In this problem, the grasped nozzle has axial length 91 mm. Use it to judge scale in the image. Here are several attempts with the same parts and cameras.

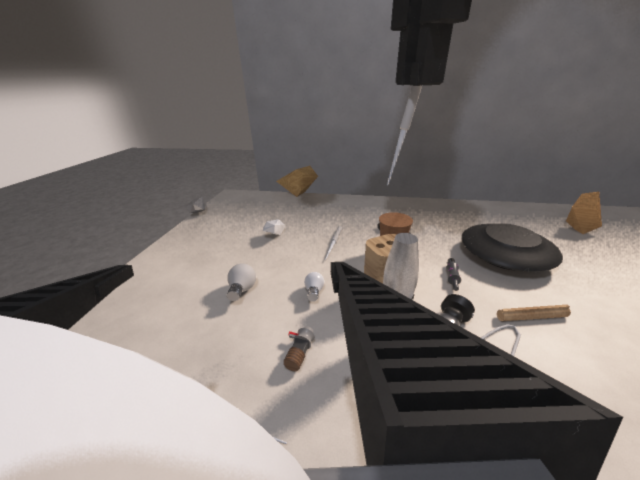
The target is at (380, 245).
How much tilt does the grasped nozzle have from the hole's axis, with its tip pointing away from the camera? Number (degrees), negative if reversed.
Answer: -9.9

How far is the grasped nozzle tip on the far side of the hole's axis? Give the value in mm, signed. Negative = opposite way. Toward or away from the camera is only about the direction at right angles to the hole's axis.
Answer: 7.1

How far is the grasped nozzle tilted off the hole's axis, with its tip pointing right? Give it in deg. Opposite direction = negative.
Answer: -10.7

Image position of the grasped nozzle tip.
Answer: (387, 185)

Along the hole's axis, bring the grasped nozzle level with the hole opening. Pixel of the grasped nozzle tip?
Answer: (381, 242)

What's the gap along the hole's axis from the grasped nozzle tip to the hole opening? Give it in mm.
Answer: 60.4 mm

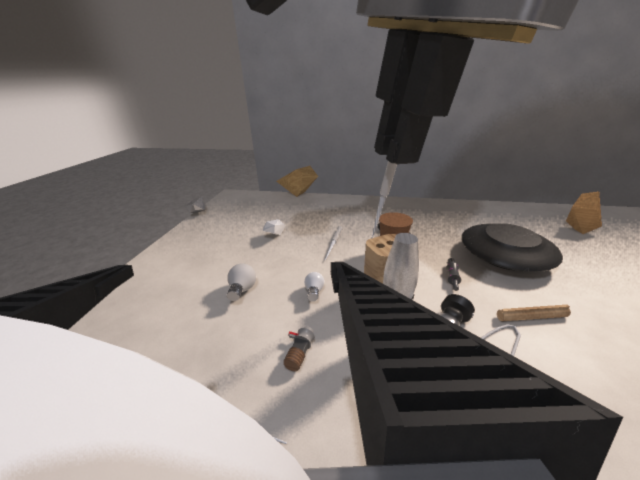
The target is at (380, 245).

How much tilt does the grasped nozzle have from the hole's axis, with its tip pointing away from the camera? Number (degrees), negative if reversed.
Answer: 4.6

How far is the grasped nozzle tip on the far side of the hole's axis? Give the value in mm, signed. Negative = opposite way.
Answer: -5.3

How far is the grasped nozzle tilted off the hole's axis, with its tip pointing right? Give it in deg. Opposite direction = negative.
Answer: -8.6

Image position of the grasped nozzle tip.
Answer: (372, 238)

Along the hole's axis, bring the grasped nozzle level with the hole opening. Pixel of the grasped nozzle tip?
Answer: (371, 247)

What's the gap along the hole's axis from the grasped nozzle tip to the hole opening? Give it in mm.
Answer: 10.5 mm

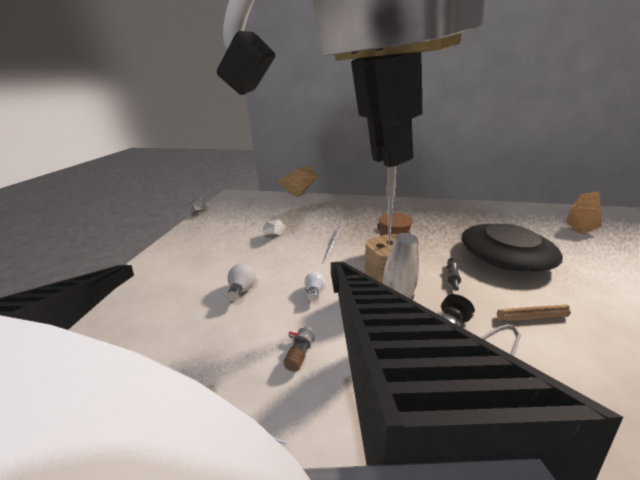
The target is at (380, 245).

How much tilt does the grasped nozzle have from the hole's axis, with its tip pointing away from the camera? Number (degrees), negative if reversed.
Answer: -7.3

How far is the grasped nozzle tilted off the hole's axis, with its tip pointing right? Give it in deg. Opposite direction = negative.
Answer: 4.4

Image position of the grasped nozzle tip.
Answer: (389, 244)

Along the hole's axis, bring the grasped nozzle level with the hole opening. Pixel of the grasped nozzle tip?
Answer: (389, 245)

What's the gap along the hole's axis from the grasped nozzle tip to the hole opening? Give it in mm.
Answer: 1.6 mm

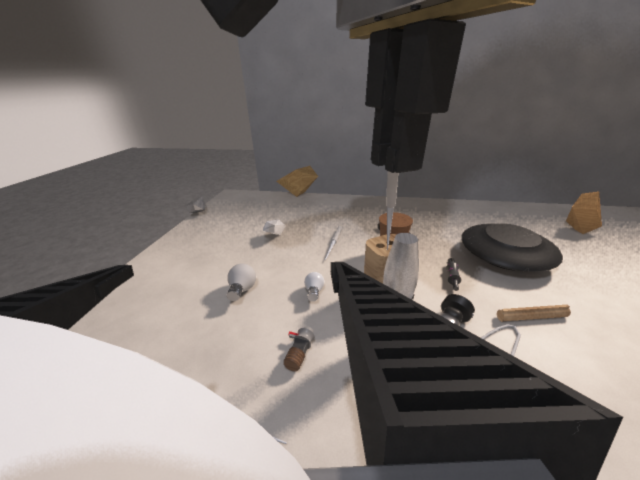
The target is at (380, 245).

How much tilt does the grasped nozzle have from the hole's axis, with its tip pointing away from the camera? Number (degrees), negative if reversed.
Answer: 10.6

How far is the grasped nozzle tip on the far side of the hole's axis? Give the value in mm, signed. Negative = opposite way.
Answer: -23.6

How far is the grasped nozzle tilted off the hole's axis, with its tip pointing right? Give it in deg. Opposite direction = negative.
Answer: 1.9

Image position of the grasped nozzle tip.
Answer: (387, 249)

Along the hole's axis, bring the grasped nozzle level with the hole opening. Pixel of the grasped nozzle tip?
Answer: (386, 259)

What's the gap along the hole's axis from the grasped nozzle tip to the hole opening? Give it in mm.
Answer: 10.8 mm

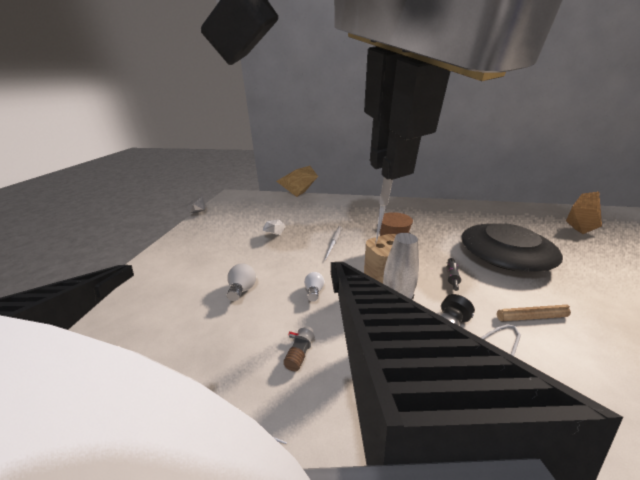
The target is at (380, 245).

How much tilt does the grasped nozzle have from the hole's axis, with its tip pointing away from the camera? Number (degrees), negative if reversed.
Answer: 9.7

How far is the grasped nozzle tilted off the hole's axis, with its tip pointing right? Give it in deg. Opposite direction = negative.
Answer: -4.3

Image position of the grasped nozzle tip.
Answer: (375, 244)

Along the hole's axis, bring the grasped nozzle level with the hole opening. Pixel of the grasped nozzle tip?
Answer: (375, 245)

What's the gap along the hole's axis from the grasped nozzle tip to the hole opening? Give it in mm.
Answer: 1.4 mm

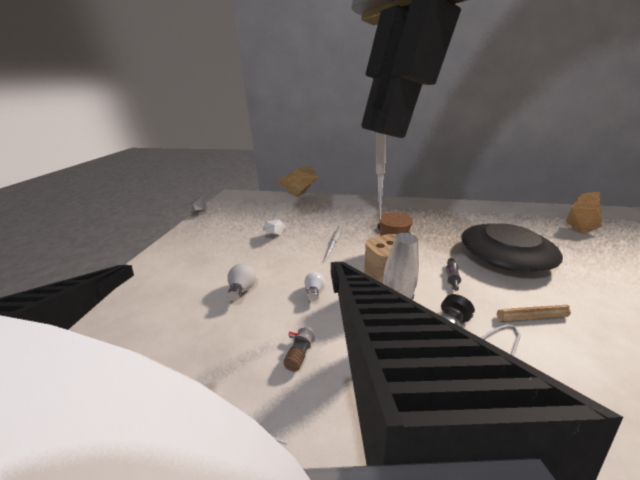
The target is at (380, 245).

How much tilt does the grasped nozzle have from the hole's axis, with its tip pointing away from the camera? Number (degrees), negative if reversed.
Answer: 8.3

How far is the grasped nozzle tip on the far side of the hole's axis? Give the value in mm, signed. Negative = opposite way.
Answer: 4.0

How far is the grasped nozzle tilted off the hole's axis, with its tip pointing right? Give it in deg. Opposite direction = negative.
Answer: 4.0

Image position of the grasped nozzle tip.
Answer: (380, 219)

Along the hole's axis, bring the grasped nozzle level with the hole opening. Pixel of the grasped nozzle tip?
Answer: (377, 243)

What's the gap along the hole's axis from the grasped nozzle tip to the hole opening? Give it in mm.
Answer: 27.1 mm

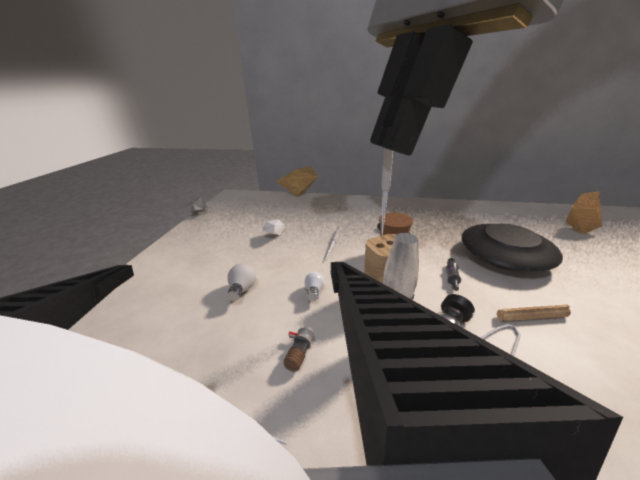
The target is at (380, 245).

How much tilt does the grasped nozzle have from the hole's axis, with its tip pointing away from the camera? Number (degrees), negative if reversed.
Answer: 0.7

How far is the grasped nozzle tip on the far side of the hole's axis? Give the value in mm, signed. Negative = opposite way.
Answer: -3.3

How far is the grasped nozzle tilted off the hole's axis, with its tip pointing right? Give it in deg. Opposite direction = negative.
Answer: 1.1

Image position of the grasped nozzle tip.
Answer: (381, 235)

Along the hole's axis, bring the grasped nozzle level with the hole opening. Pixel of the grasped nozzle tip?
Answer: (380, 247)

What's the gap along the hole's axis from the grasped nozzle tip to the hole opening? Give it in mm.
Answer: 13.2 mm

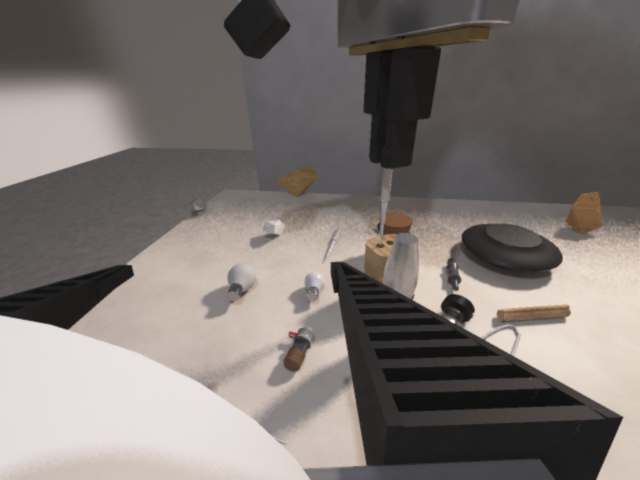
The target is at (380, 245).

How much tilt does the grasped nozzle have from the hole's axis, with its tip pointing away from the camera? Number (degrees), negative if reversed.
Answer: 0.0

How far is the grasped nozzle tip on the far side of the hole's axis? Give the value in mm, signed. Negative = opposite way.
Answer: 0.0

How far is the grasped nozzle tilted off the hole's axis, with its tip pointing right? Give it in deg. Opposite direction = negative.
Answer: 0.0

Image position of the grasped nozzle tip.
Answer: (380, 245)

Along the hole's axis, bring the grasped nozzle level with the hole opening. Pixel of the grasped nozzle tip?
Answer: (380, 245)

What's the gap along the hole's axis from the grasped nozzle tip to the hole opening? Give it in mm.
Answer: 0.7 mm
